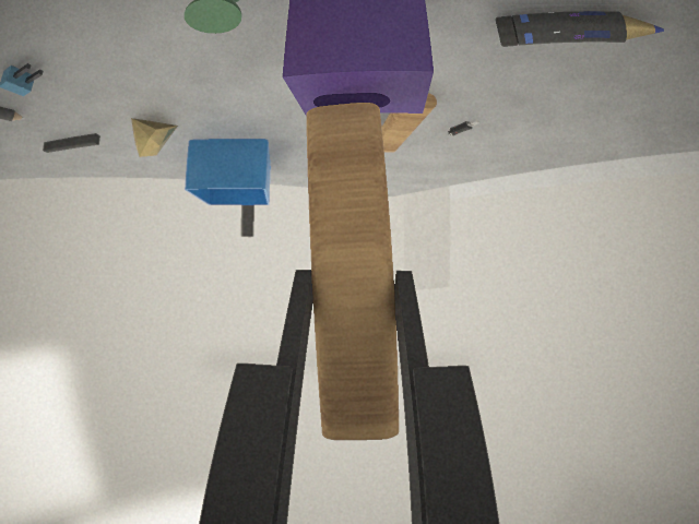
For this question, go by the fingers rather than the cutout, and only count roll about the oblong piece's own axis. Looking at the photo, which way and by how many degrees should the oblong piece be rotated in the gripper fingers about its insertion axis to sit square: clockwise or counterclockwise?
clockwise, 4.2°
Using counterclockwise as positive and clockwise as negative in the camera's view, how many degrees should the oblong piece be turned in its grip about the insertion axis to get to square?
-4.2°
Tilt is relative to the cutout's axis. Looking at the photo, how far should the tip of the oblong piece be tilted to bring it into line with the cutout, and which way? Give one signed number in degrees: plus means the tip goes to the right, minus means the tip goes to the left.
3.5°
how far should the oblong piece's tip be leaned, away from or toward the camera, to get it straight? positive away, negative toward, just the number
-5.5°
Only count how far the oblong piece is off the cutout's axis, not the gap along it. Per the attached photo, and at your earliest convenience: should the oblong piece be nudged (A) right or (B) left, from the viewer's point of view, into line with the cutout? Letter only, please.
A
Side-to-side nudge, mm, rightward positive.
3.6 mm
